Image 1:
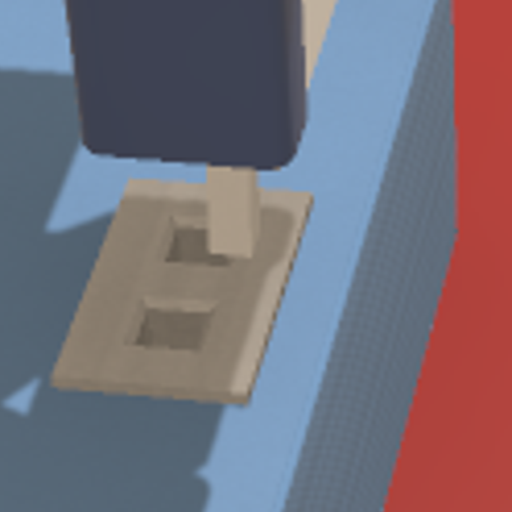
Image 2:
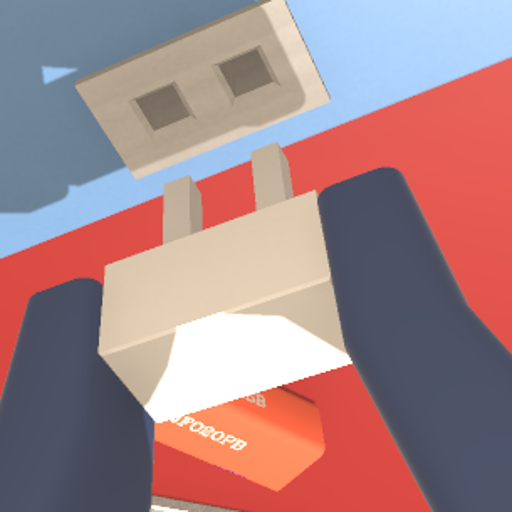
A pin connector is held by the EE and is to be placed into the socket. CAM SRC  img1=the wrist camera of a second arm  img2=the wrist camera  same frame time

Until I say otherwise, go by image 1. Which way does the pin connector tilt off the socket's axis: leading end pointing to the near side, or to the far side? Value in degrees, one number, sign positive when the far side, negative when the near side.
+2
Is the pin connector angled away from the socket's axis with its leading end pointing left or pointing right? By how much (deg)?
2° left
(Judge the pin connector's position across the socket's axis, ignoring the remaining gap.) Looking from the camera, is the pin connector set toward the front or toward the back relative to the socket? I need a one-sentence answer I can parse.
It is set toward the front.
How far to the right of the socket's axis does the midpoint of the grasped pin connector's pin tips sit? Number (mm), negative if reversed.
+6
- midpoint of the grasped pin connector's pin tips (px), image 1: (249,199)
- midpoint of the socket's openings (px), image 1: (185,281)
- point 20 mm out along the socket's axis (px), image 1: (170,89)
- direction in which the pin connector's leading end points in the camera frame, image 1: [0.01, 0.75, 0.66]
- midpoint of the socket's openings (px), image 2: (204,93)
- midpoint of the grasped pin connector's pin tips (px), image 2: (225,173)
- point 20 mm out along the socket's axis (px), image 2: (210,187)
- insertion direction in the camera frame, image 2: [-0.03, -0.58, 0.81]
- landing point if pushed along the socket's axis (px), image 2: (221,130)
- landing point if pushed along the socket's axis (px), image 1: (255,289)
